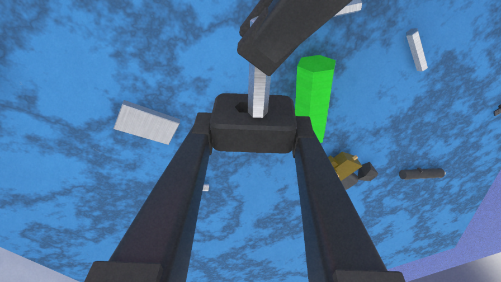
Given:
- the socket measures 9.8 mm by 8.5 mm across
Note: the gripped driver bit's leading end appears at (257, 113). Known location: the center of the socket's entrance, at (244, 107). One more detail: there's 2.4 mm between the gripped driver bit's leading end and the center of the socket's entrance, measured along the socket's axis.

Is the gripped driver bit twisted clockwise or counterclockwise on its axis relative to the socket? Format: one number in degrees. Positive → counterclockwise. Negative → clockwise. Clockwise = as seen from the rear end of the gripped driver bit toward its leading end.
+1

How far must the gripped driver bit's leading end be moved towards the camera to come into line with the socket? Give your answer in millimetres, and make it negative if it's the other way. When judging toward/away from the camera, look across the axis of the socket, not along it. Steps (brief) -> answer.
Leading end at (257, 113), socket at (244, 107)
Gap along the axis ≈ 2.4 mm
Pushed straight in, it lands at (257, 117)
Its miss has a component of 9.7 px closer to the camera
Scale that way ≈ 1.28 px/mm
Offset = 9.7 / 1.28 = 7.6 mm
Final answer: -7.6

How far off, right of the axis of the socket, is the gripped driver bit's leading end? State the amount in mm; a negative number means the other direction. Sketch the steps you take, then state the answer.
Leading end at (257, 113), socket at (244, 107)
Gap along the axis ≈ 2.4 mm
Pushed straight in, it lands at (257, 117)
Its miss has a component of 13.0 px right
Scale that way ≈ 2.1 px/mm
Offset = 13.0 / 2.1 = 6.2 mm
Final answer: +6.2

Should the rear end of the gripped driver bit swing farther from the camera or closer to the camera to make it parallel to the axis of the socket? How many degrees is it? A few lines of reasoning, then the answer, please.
If it were straight, the gripped driver bit would be seen about 53° from end-on
It's seen about 54° from end-on
Its rear end leans 54 - 53 = 1° farther from the camera, so its leading end points closer to the camera
Final answer: Closer, 1°

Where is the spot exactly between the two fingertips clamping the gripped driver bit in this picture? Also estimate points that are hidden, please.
(253, 50)

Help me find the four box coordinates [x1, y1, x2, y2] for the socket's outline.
[235, 102, 254, 112]

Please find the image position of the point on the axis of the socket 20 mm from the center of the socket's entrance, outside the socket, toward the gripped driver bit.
(244, 69)

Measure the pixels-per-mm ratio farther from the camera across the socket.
1.2
